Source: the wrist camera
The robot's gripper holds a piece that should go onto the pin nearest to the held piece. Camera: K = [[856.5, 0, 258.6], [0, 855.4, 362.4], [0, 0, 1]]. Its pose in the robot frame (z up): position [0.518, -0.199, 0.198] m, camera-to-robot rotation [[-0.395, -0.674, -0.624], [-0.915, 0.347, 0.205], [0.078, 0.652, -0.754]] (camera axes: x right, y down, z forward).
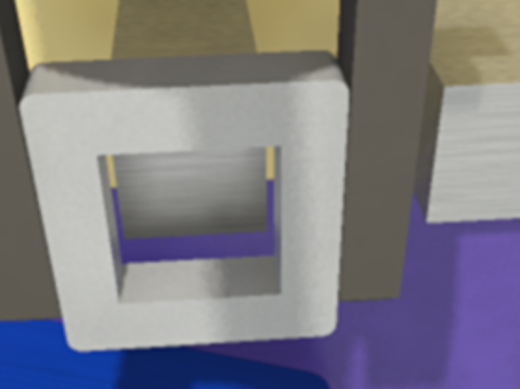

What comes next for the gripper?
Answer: It's lined up and straight, so push it straight on.
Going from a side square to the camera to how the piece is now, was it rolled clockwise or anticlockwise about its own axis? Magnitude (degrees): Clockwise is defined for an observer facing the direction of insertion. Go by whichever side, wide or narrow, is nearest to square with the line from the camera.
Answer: 1 degree anticlockwise
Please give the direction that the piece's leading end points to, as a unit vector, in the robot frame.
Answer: [0.00, 0.00, -1.00]
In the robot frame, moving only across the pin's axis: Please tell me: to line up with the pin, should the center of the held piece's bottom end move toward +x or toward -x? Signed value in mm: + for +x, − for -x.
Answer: +0.4
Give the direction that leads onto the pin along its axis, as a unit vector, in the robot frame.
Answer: [0.00, 0.00, -1.00]
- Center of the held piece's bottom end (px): (193,192)
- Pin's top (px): (190,170)
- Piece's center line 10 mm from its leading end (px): (195,226)
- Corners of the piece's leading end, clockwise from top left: (27,62), (337,48), (325,295), (75,310)
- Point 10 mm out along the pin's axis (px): (192,202)
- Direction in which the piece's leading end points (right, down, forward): [-0.08, -0.65, 0.75]
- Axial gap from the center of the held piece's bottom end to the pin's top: 6.3 mm
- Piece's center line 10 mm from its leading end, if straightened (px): (195,226)
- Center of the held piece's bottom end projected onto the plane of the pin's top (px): (192,172)
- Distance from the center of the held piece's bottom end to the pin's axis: 0.4 mm
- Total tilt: 0 degrees
